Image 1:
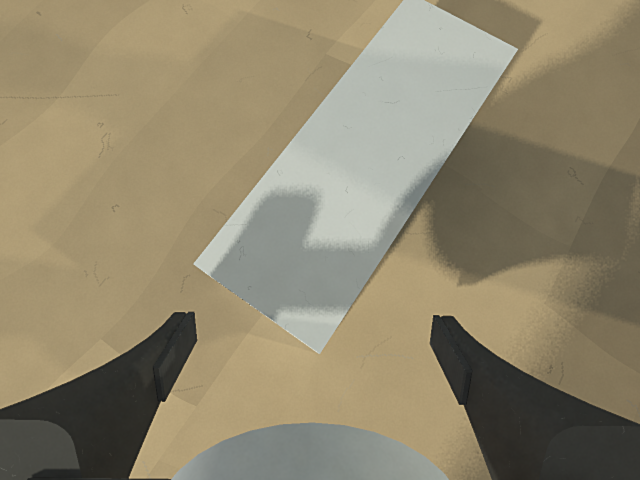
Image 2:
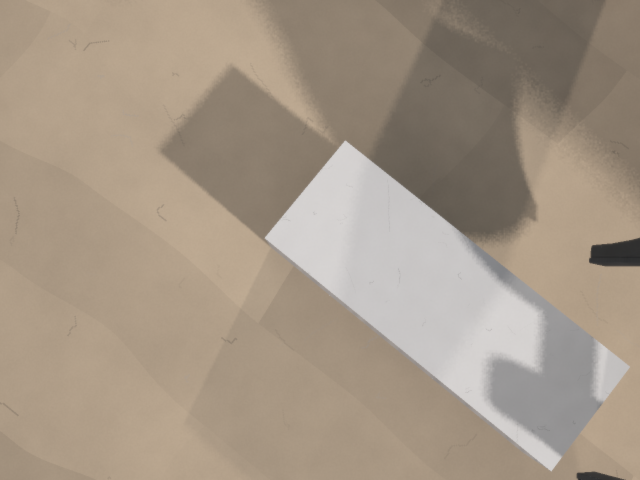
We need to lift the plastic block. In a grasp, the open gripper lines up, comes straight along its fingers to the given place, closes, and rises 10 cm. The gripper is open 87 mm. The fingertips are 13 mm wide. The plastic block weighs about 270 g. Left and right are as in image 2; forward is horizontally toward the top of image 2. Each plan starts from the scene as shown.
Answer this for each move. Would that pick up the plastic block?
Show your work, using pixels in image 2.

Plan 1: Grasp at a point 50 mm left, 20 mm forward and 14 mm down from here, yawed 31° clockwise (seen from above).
Open fingertips: (408, 399) and (520, 241)
Their height above the table: 8 mm
Way in: clear.
The fingers overlap it by 42 mm from their tips.
Width at the pads: 52 mm
Once gripped, the pads press on it head-on.
Weight: about 270 g
Center of mass: (437, 302)
The pads can hold that.
Answer: Yes

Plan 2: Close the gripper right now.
Open fingertips: (585, 471) and (597, 264)
Their height above the table: 23 mm
Way in: clear.
The fingers overlap it by 19 mm from their tips.
They meet a corner or a slope.
That's too steep for friction to hold.
Answer: No

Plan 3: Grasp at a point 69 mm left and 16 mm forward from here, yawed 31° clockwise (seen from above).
Open fingertips: (368, 412) and (487, 247)
Their height above the table: 23 mm
Way in: clear.
The fingers overlap it by 24 mm from their tips.
Width at the pads: 53 mm
Once gripped, the pads press on it head-on.
Weight: about 270 g
Center of mass: (437, 302)
The pads can hold that.
Answer: Yes

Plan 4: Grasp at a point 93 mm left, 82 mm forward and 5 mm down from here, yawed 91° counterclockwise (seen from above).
Open fingertips: (271, 169) and (467, 186)
Their height above the table: 18 mm
Way in: clear.
The fingers overlap it by 23 mm from their tips.
They meet a corner or a slope.
That's too steep for friction to hold.
Answer: No

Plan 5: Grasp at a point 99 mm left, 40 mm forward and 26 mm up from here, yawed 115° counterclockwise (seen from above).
Open fingertips: (257, 304) and (465, 233)
Their height above the table: 48 mm
Way in: clear.
Between the pads: nothing. They close 7 mm short of it.
Answer: No
